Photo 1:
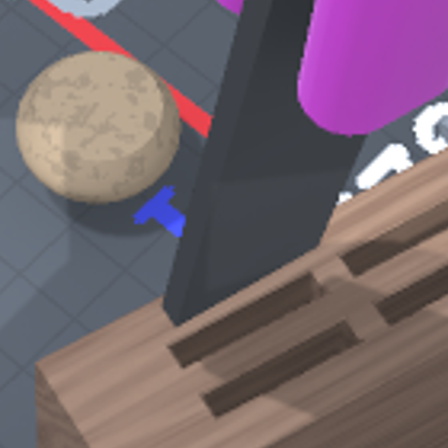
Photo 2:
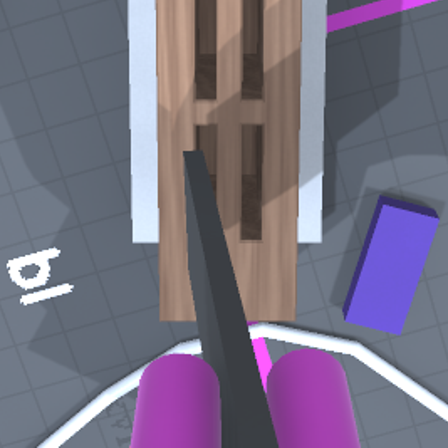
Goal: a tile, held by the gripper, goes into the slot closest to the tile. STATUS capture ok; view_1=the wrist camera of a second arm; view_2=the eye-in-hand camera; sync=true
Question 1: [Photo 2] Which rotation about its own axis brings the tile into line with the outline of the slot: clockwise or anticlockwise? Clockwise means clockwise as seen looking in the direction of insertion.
clockwise

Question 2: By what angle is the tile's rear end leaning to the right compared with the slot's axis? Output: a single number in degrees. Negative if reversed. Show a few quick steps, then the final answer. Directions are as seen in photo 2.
Leading end at [195, 209]
50 mm back along its center line: [226, 364]
If it were straight, that would be at [184, 365]
The difference has a component of 41.7 px to the right
At about 8.21 px/mm, that's 41.7 / 8.21 = 5.1 mm
Its rear end leans asin(5.1 / 50) = 6° that way, so its leading end points to the left
Answer: 6

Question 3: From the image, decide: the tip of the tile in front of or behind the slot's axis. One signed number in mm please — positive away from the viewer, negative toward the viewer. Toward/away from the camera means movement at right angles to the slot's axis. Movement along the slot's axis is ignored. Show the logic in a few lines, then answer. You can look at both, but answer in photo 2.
Photo 2: leading end at [195, 209], slot at [205, 183]
Photo 1: leading end at [239, 277], slot at [247, 318]
Let g be the gap along the axis, d the offset away from photo 2's camera, and s the offset to the right in photo 2
s ≈ -1.5 mm
In photo 2 it looks 4.3 mm out along the axis: 0.35 g + 0.94 d + 0.01 s = 4.3
In photo 1 it looks 4.6 mm out along the axis: 0.49 g - 0.55 d - 0.67 s = 4.6
Solving: g = 8.8 mm, d = 1.3 mm
Answer: 1.3

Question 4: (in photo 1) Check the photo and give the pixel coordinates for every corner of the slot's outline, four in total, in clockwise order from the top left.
[168, 345], [311, 269], [326, 291], [183, 367]

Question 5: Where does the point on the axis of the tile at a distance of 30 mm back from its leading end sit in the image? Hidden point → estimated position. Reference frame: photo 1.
[283, 155]

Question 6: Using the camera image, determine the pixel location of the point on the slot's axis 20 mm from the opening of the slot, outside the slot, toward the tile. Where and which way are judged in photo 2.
[203, 229]

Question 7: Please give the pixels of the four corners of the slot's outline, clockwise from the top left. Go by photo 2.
[195, 125], [216, 125], [216, 240], [195, 240]

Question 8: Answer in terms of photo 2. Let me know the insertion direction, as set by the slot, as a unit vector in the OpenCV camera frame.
[-0.02, -0.23, 0.97]

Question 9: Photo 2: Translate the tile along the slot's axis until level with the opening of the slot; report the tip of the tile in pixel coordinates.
[196, 190]

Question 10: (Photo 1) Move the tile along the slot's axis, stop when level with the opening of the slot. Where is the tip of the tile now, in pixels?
[232, 312]
